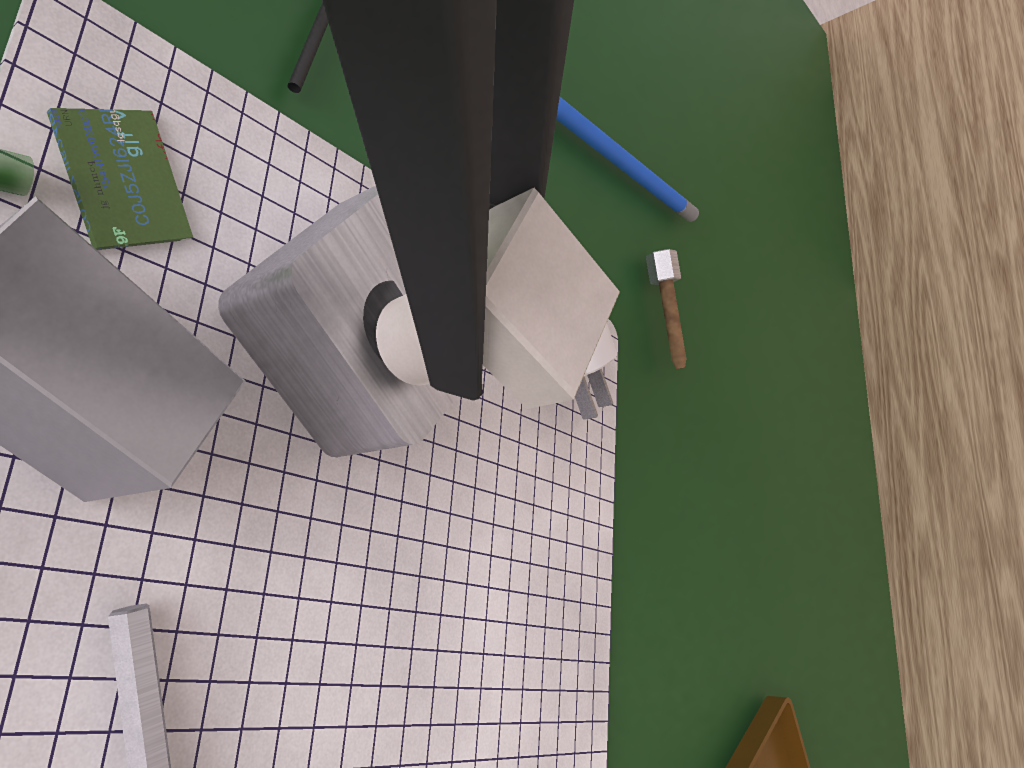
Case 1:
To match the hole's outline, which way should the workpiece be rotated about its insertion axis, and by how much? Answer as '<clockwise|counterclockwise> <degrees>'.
clockwise 12

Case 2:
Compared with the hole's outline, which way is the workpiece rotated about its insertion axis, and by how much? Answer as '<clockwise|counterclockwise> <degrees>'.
counterclockwise 12

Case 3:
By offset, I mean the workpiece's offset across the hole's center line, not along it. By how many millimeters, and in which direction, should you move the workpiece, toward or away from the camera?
1.5 mm away from the camera

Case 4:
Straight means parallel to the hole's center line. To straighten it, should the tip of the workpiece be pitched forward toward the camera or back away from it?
The tip should be pitched forward toward the camera.

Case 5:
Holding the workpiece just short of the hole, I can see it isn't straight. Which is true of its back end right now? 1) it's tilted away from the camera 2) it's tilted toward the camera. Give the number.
2

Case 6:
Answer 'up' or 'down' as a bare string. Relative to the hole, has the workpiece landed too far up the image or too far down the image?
down

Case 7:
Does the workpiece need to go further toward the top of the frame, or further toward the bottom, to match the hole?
Further toward the top

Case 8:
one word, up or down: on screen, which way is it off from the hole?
down

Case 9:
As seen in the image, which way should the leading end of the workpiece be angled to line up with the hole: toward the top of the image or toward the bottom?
top

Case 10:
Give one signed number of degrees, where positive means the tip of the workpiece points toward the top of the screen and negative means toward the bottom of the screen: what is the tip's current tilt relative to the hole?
-2

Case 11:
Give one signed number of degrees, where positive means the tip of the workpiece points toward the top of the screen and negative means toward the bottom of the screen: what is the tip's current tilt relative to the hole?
-2
